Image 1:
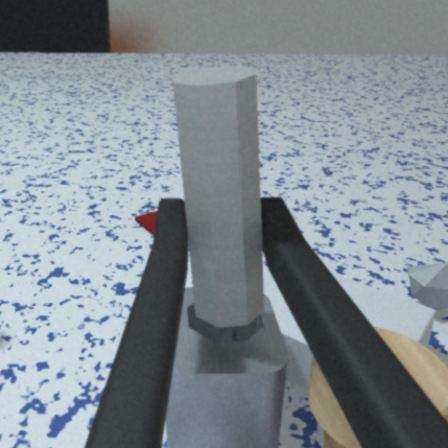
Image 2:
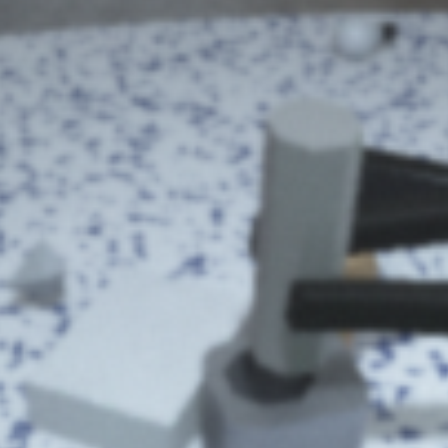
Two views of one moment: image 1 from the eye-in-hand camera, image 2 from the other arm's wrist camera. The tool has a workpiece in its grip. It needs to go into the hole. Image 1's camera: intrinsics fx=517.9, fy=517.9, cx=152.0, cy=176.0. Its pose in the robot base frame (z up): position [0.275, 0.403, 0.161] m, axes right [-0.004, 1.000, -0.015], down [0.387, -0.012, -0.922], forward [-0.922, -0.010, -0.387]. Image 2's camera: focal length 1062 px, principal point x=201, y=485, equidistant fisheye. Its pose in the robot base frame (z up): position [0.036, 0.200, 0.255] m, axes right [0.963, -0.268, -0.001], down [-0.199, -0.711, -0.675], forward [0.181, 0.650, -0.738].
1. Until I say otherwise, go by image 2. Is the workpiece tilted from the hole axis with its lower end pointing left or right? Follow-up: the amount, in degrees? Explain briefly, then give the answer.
Lower end at x=290, y=346
50 mm back along its center line: x=305, y=215
If it were straight, that would be at x=299, y=204
The difference has a component of 5.6 px right
At about 3.74 px/mm, that's 5.6 / 3.74 = 1.5 mm
Its tail end leans asin(1.5 / 50) = 2° that way, so its lower end points left
So: Left, 2°
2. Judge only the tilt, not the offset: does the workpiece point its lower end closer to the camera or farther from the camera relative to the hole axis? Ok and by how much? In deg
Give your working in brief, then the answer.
If it were straight, the workpiece would be seen about 50° from end-on
It's seen about 45° from end-on
Its tail end leans 50 - 45 = 5° closer to the camera, so its lower end points farther from the camera
So: Farther, 5°
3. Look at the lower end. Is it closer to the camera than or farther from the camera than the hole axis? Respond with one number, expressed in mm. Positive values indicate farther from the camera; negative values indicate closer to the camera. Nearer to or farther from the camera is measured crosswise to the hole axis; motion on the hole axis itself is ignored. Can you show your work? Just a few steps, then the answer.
Image 2: lower end at x=290, y=346, hole at x=269, y=374
Image 1: lower end at x=228, y=304, hole at x=224, y=316
Let g be the gap along the axis, d the offset away from image 2's camera, and s the offset to the right in image 2
s ≈ 5.6 mm
In image 2 it looks 8.9 mm out along the axis: 0.75 g + 0.66 d - 0.01 s = 8.9
In image 1 it looks 1.1 mm across the axis (right is positive): 0.98 d - 0.21 s = 1.1
Solving: g = 9.9 mm, d = 2.3 mm
So: 2.3
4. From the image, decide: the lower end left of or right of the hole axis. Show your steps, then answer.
Lower end at x=290, y=346, hole at x=269, y=374
Gap along the axis ≈ 9.9 mm
Pushed straight in, it lands at x=288, y=370
Its miss has a component of 18.4 px right
Scale that way ≈ 3.28 px/mm
Offset = 18.4 / 3.28 = 5.6 mm
So: Right
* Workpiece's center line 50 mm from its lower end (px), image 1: x=219, y=170
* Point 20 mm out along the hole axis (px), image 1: x=226, y=269
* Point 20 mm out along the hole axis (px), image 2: x=272, y=323
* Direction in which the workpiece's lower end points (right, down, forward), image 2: [-0.02, 0.60, 0.80]
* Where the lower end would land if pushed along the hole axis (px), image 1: x=227, y=327
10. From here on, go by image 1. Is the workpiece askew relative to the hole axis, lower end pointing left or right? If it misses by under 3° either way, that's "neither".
Right
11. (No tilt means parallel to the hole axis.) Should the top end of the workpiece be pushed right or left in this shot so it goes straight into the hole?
Right.
